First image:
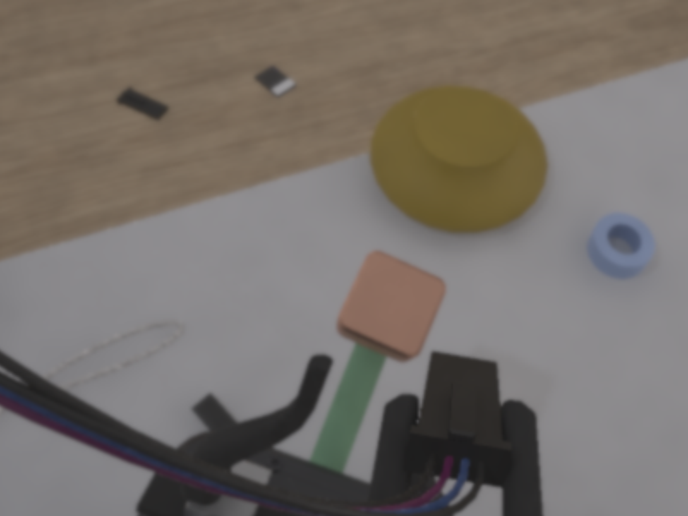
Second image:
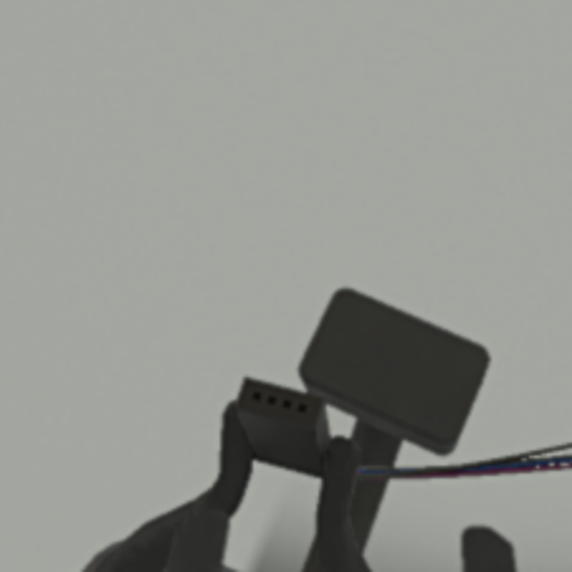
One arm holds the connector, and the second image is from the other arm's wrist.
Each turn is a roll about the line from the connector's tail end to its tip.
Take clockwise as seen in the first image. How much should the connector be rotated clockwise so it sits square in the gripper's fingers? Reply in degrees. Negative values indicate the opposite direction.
-6.7

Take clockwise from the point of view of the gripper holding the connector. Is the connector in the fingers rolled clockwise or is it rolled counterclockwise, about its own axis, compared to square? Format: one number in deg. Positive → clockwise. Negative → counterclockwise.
6.7

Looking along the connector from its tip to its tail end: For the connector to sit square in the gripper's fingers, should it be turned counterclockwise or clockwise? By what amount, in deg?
clockwise, 6.7°
